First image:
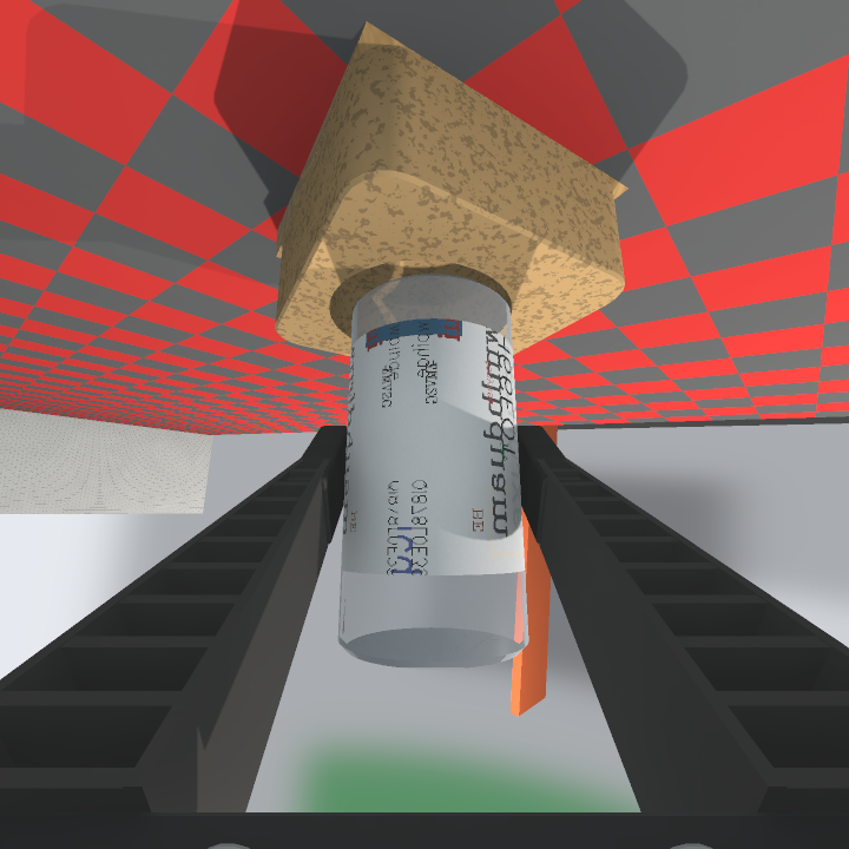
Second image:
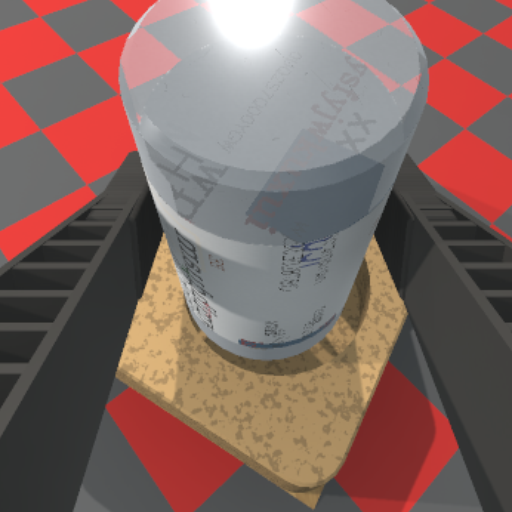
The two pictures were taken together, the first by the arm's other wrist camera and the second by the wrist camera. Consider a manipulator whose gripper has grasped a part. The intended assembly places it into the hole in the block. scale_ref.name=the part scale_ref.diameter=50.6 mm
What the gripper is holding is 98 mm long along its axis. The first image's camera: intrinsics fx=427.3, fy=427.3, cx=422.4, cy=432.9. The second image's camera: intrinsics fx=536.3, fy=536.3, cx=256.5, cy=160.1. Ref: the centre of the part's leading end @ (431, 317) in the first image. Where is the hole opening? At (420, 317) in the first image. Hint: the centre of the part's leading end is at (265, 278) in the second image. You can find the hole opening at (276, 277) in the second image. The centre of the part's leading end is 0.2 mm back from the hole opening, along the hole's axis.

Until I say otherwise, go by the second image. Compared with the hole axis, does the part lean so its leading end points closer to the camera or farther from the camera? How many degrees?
0°
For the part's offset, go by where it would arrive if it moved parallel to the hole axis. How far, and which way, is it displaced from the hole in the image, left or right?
3.4 mm left
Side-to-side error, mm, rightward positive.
-3.4 mm
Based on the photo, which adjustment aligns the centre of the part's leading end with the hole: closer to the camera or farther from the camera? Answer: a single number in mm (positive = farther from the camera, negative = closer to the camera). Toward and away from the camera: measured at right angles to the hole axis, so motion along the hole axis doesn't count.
0.5
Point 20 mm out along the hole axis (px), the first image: (420, 374)
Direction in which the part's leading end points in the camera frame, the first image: [0.00, -0.97, 0.25]
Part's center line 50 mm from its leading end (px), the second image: (268, 198)
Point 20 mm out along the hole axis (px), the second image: (278, 250)
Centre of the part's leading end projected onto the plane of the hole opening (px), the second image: (265, 278)
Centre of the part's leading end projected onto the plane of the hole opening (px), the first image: (431, 316)
